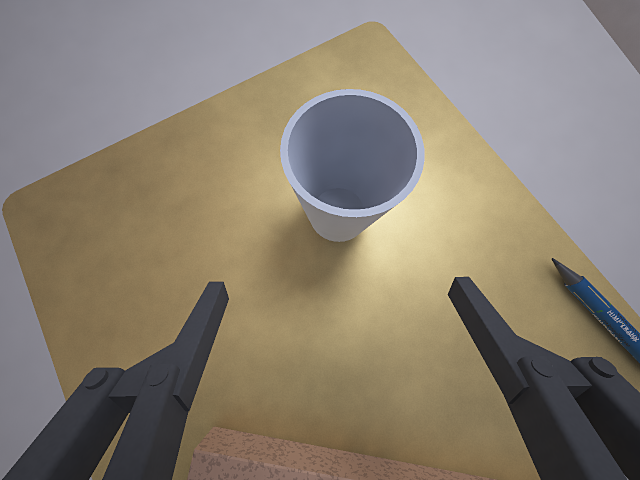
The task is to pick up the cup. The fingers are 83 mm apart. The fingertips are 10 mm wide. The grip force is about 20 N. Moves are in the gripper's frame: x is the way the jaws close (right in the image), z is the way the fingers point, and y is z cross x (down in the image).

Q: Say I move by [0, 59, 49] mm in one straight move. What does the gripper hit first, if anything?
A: Nothing

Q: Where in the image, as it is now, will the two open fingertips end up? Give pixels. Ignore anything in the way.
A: [267, 295] and [392, 293]

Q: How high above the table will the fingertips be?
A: 21 mm
